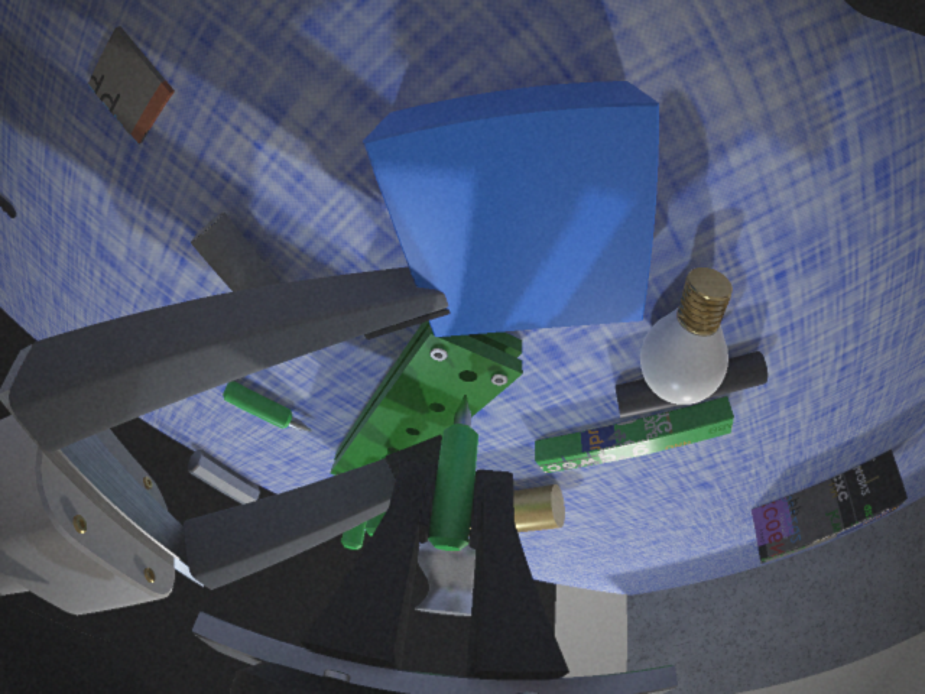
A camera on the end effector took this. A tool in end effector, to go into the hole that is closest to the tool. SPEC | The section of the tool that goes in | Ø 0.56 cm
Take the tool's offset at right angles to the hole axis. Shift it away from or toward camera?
Toward
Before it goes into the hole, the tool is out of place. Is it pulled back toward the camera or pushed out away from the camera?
Pushed out
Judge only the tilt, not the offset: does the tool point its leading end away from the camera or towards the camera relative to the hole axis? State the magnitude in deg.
1.3° towards
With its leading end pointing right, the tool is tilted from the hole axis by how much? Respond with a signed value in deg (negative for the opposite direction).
0.5
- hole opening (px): [468, 376]
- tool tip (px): [465, 395]
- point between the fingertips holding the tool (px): [455, 477]
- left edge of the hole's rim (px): [458, 375]
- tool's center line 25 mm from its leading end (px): [457, 464]
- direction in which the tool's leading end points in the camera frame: [0.10, -0.76, 0.64]
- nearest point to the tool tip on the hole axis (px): [466, 387]
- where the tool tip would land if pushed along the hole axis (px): [466, 384]
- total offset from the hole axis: 4.6 mm
